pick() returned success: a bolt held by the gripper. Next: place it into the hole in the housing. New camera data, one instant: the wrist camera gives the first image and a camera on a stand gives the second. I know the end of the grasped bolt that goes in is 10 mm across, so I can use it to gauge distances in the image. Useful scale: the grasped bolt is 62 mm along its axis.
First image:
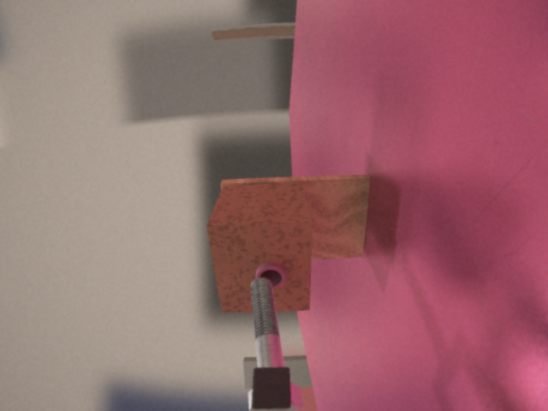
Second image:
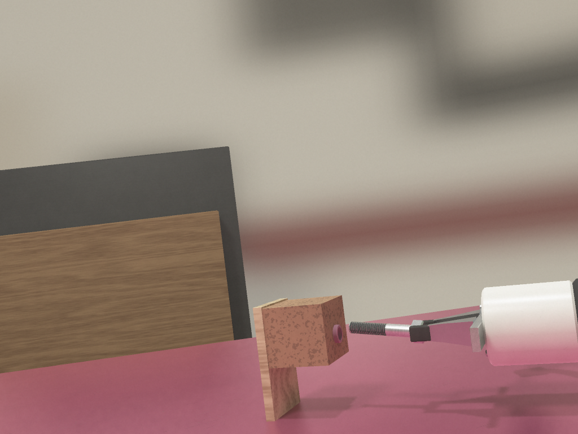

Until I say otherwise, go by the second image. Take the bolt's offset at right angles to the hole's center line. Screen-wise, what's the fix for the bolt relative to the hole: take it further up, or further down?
Take it further down on the screen.

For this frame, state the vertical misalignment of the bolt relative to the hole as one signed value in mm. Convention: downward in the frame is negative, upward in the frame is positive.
+4.5 mm

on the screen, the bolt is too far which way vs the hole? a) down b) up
b

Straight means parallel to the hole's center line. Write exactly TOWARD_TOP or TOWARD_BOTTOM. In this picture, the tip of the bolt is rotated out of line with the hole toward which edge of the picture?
TOWARD_TOP

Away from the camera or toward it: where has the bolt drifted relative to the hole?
Away from it

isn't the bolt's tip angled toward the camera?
no

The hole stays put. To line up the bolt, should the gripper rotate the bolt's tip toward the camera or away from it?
Rotate the tip 6.4° toward the camera.
